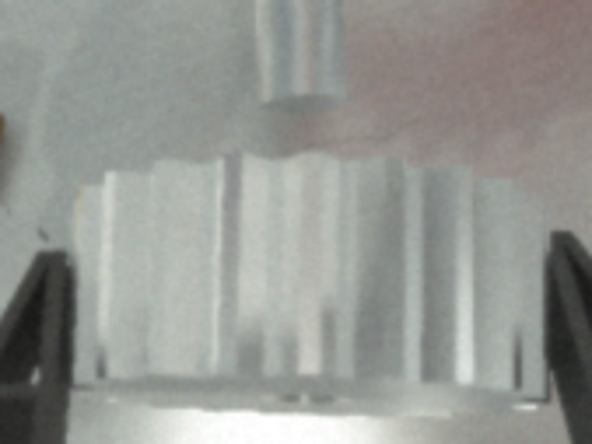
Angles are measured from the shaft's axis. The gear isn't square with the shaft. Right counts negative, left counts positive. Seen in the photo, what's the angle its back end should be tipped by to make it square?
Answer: -4°
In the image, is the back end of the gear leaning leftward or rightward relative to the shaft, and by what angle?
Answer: Leftward, 4°
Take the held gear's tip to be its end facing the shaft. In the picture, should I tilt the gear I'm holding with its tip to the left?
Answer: Yes
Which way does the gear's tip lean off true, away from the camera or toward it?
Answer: Away
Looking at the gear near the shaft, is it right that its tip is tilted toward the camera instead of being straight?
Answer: No
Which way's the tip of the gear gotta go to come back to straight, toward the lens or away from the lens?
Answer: Toward
